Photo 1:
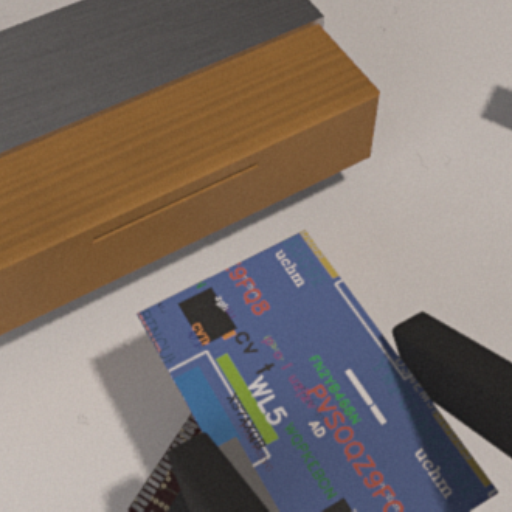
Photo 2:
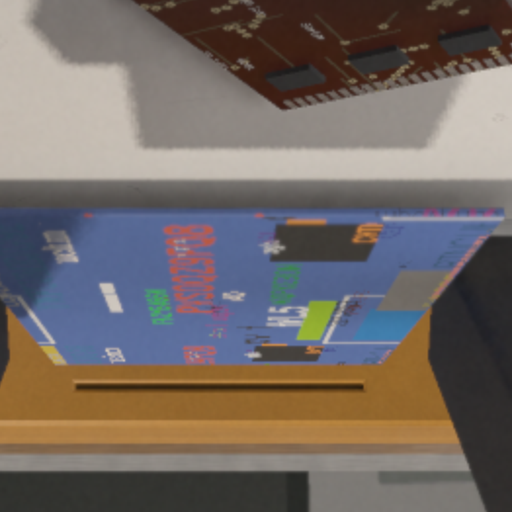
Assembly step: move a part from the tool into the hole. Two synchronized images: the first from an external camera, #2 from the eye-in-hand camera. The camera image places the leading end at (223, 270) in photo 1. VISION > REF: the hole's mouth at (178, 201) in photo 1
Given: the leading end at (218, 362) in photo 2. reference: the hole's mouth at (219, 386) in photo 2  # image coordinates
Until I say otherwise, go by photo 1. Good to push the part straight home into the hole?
Yes. It's lined up and straight, so guide it straight in.
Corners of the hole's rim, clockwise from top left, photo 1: (97, 237), (254, 164), (254, 167), (97, 240)
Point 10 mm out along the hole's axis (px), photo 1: (193, 225)
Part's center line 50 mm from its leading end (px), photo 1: (320, 420)
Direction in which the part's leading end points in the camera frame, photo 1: [-0.49, -0.66, 0.57]
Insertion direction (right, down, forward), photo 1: [-0.49, -0.66, 0.57]
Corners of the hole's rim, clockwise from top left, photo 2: (80, 383), (357, 383), (358, 389), (80, 389)
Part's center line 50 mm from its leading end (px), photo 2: (218, 295)
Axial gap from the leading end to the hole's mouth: 27.5 mm
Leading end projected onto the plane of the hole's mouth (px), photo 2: (218, 385)
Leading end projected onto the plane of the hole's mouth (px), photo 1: (178, 201)
